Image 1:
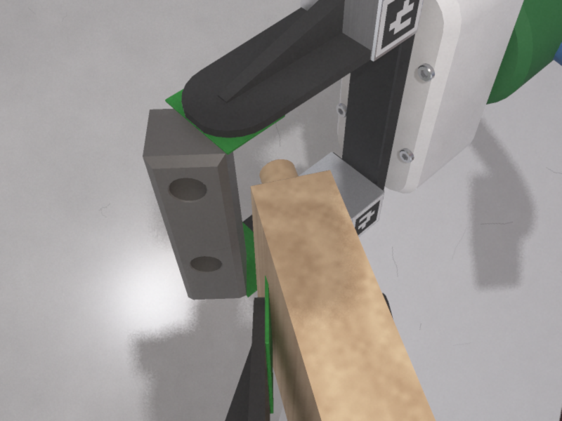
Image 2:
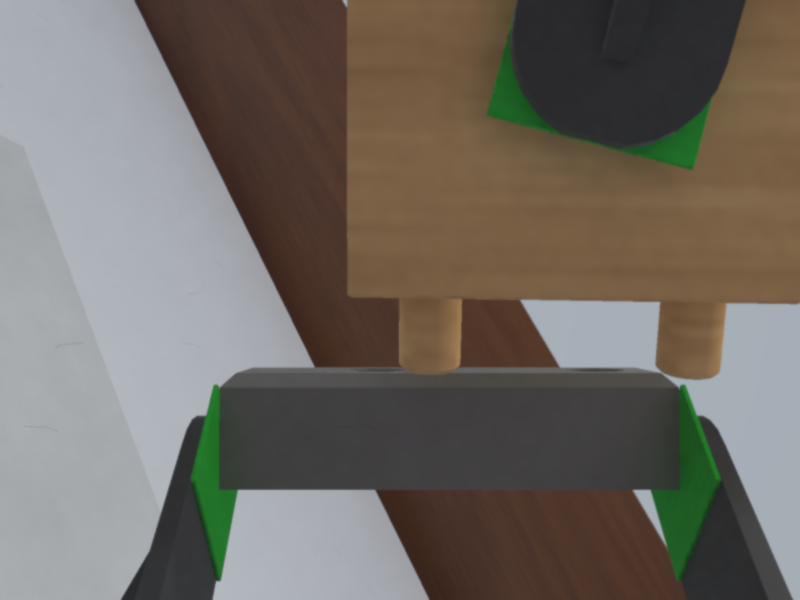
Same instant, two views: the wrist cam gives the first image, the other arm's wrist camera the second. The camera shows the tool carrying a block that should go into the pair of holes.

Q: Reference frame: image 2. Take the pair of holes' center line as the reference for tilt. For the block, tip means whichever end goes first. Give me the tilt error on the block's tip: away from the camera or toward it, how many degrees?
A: Away from the camera, 13°
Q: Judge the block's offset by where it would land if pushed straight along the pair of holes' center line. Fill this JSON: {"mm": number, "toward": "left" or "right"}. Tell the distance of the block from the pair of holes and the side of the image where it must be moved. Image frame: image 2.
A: {"mm": 9.8, "toward": "left"}
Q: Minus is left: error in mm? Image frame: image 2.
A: 9.8 mm
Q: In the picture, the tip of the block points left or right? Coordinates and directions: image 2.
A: left
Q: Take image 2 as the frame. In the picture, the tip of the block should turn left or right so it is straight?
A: right
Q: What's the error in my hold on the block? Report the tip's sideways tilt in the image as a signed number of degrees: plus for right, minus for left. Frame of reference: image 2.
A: -3°
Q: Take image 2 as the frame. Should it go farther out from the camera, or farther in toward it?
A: Farther out from the camera, 18.3 mm.
